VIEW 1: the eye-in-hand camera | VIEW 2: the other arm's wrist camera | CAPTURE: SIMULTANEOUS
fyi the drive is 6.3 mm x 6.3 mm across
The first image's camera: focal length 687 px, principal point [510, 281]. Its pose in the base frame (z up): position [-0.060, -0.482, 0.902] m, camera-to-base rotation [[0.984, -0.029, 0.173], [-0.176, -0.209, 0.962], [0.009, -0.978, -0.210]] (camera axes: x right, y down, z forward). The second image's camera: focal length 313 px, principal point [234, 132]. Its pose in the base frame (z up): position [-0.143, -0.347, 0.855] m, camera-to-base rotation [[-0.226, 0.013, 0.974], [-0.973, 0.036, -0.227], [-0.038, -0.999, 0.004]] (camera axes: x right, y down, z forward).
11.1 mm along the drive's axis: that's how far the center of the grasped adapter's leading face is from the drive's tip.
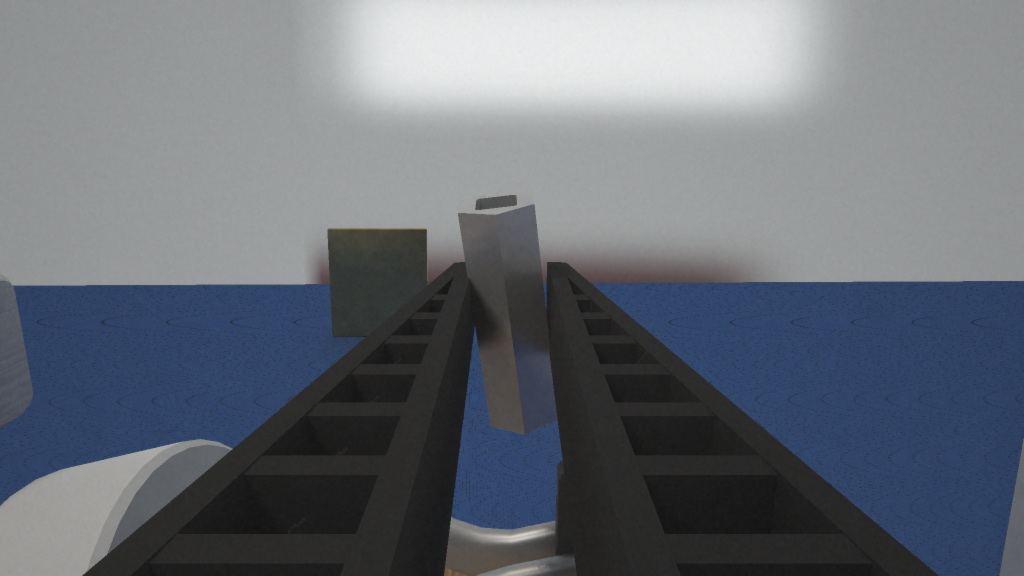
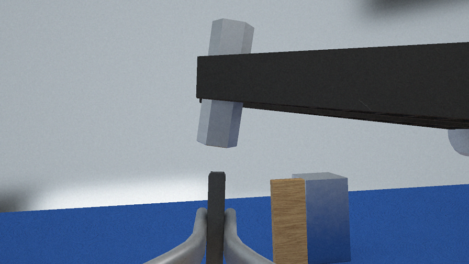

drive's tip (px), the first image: [574, 467]
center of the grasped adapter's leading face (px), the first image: [523, 413]
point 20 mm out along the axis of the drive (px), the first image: [577, 369]
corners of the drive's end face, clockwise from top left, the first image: [559, 460], [587, 460], [589, 475], [561, 475]
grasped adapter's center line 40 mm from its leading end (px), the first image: [496, 205]
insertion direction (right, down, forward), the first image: [0.00, 0.96, 0.28]
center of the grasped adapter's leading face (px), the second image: [216, 144]
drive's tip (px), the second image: [217, 172]
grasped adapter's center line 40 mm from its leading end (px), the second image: [233, 26]
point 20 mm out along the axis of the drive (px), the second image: [218, 119]
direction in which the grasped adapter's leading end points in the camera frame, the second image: [-0.14, 0.98, 0.11]
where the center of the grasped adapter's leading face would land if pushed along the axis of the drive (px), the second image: [215, 175]
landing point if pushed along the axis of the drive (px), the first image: [523, 466]
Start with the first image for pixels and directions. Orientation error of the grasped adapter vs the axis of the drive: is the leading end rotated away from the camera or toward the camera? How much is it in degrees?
away, 7°
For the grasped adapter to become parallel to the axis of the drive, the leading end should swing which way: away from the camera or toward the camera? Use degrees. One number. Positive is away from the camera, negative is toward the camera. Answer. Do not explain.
-7
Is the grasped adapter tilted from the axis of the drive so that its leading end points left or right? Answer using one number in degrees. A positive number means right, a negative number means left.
+6
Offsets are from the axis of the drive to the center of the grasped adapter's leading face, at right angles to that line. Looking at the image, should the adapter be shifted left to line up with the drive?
No
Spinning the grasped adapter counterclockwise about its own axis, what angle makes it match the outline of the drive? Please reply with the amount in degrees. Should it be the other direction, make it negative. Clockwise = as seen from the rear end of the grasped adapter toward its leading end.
-1
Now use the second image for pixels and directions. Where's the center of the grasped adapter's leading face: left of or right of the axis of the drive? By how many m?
left, 0.0005 m
